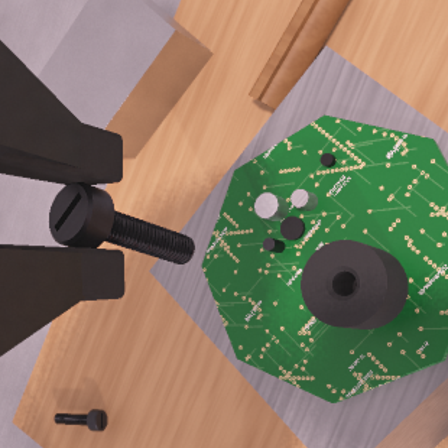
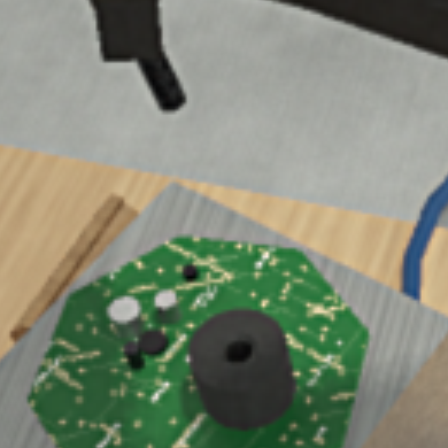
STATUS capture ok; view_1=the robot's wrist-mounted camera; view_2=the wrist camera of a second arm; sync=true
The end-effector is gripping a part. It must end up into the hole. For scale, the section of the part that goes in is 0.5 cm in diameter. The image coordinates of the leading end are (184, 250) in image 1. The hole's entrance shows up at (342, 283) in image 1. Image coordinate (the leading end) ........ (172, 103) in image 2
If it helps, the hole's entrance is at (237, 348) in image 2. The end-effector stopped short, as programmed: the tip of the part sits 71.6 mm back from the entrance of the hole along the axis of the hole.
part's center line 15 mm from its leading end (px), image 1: (119, 229)
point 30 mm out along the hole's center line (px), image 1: (288, 272)
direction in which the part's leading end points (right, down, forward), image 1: [0.74, 0.20, 0.64]
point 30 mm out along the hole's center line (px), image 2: (212, 259)
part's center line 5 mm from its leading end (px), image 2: (161, 80)
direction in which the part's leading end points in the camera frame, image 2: [0.20, 0.60, 0.77]
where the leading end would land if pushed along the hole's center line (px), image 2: (240, 348)
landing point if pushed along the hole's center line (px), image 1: (345, 283)

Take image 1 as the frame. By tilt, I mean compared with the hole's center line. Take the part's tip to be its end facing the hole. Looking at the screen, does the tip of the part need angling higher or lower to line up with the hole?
Higher

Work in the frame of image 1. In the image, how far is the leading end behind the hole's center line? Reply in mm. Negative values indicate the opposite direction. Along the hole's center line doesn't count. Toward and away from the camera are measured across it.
-0.6

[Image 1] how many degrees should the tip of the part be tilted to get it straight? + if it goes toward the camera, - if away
-11°

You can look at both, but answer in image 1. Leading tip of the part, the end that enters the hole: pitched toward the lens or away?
Toward the lens
